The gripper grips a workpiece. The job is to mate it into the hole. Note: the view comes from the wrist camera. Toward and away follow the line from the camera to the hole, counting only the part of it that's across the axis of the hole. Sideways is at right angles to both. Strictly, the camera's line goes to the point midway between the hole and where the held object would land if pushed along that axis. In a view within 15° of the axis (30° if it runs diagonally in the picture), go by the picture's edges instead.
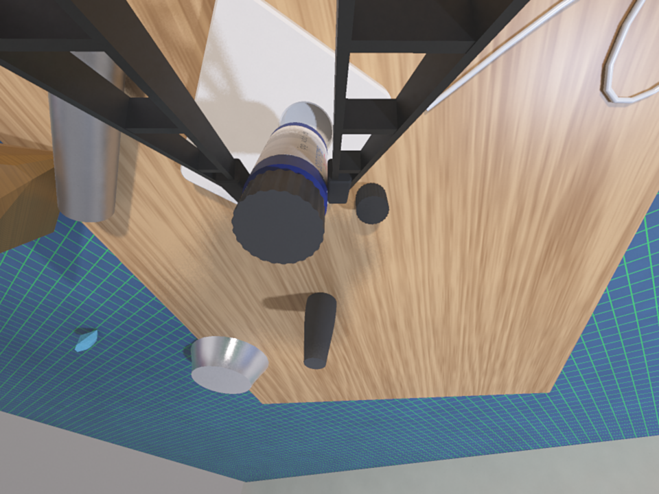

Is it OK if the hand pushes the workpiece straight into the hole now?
No. Tilt the workpiece's back end 4.1° left, pivoting on its leading end. Then push it straight in.
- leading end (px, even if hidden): (297, 152)
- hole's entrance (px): (305, 132)
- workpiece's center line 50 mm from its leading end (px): (282, 214)
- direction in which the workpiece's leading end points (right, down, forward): [0.00, -0.64, 0.77]
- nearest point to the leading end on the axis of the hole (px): (295, 153)
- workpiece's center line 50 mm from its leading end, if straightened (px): (270, 211)
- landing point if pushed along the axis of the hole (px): (307, 132)
